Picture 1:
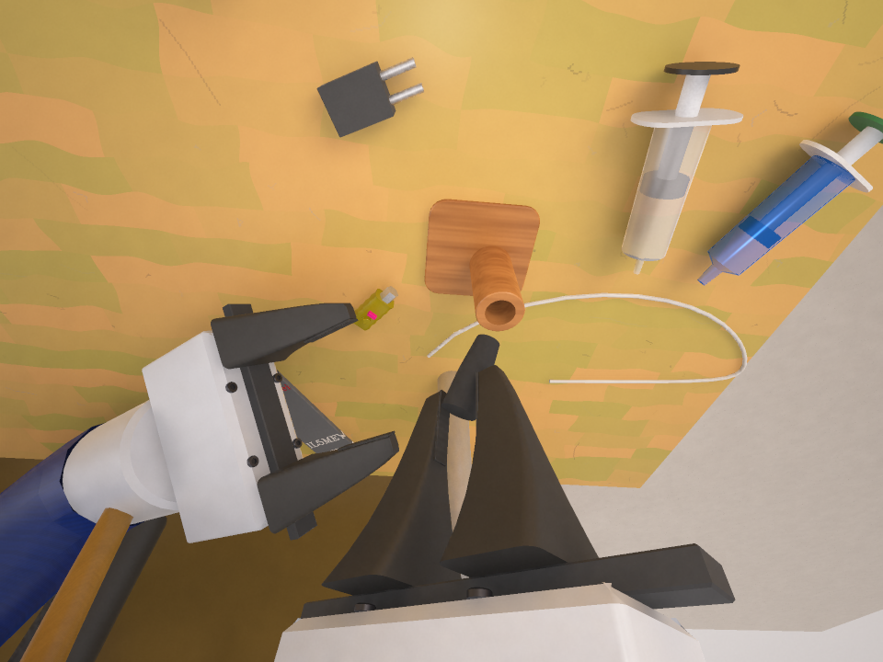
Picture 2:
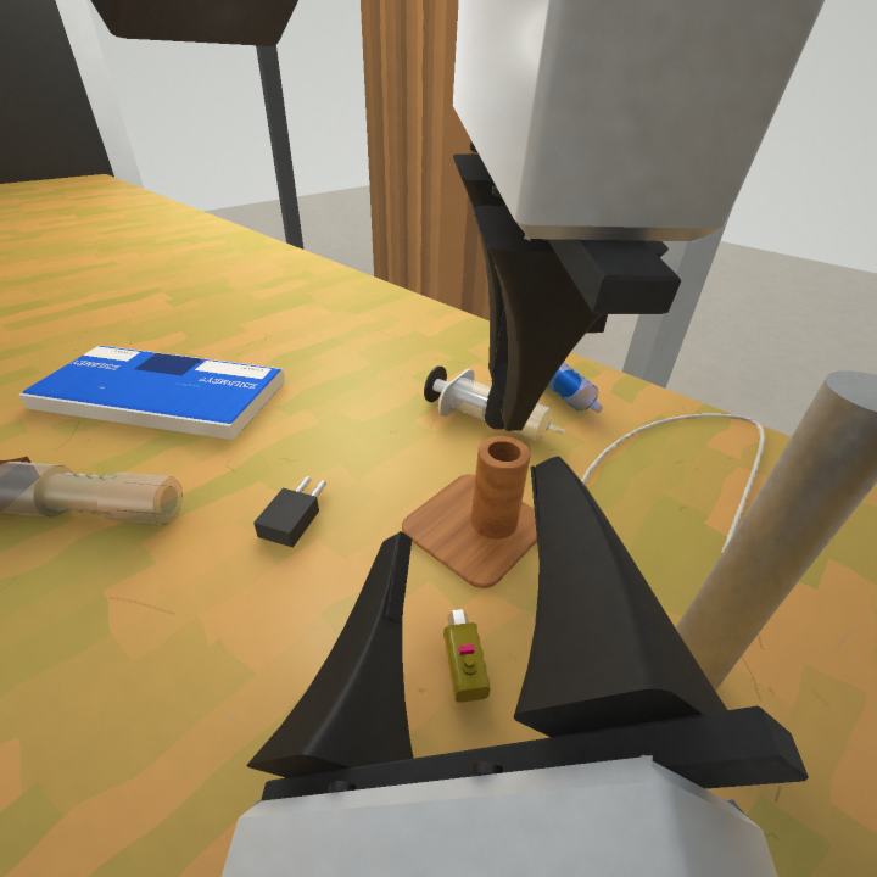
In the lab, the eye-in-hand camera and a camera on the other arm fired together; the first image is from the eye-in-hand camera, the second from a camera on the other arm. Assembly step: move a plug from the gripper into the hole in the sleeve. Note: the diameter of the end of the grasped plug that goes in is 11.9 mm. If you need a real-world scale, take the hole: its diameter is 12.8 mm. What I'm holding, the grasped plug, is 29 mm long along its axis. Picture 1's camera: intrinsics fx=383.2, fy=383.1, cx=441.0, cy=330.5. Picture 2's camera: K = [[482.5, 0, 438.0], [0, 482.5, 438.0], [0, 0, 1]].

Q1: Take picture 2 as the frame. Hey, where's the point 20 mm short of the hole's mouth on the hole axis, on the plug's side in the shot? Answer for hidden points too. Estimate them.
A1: [510, 408]

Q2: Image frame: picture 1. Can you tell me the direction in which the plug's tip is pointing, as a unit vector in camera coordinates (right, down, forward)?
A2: [0.40, -0.81, 0.43]

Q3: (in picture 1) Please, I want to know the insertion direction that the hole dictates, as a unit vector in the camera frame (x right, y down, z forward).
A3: [-0.01, -0.64, 0.77]

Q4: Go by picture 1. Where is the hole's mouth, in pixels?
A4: [500, 312]

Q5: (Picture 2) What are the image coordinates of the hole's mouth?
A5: [504, 451]

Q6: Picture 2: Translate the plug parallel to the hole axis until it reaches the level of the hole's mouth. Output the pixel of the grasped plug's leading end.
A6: [492, 459]

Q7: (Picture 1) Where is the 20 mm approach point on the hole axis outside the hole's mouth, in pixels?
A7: [506, 345]

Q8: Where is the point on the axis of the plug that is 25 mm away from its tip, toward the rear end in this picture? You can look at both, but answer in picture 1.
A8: [463, 400]

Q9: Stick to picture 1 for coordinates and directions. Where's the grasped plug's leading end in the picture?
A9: [488, 341]

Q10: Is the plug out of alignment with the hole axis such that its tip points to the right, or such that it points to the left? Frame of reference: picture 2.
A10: left

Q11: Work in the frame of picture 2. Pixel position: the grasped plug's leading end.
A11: [497, 417]

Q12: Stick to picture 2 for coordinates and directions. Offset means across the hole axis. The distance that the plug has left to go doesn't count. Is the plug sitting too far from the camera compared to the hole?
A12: No

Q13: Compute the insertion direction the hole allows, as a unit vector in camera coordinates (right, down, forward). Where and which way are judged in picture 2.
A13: [-0.03, 0.79, 0.61]

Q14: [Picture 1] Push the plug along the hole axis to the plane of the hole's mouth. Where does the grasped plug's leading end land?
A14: [483, 310]

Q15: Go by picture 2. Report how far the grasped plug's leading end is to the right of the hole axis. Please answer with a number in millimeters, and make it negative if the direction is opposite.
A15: -4

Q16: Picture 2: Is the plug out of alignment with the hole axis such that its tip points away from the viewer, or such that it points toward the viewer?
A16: away

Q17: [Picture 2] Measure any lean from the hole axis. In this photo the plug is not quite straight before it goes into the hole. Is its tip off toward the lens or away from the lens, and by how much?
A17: Away from the lens, 32°

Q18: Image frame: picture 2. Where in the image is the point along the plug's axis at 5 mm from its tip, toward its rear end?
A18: [499, 412]

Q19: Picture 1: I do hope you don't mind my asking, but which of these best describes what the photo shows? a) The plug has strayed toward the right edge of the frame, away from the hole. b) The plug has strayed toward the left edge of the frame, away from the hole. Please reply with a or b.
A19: b
